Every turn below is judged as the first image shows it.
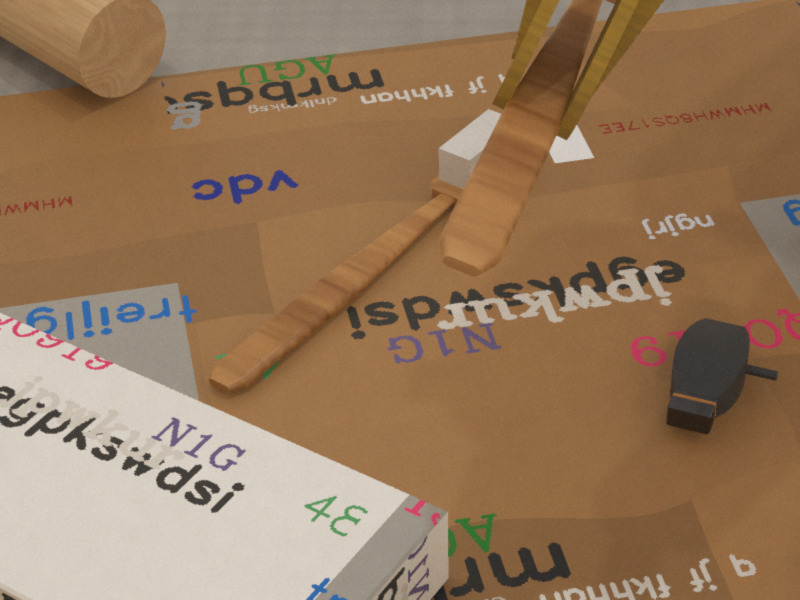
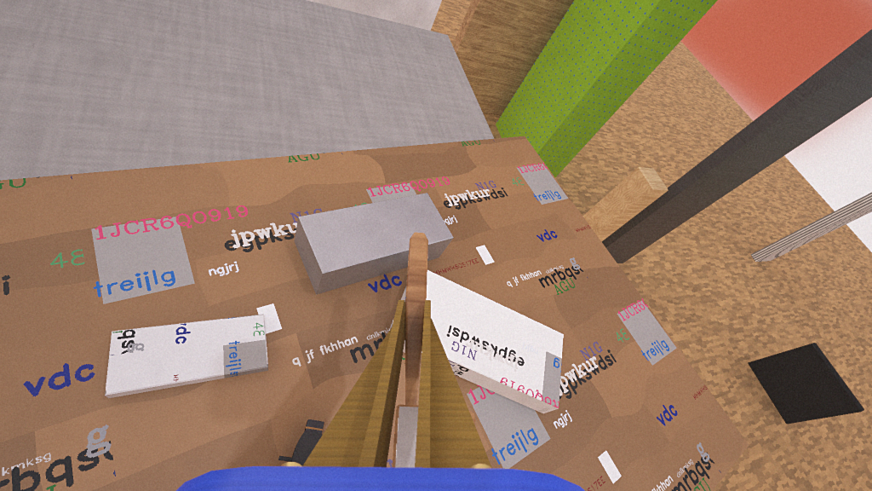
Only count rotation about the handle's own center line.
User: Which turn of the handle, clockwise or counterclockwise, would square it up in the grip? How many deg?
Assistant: 6 degrees clockwise

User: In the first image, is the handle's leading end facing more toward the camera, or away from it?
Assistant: Toward

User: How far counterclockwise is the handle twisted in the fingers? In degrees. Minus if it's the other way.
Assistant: 6
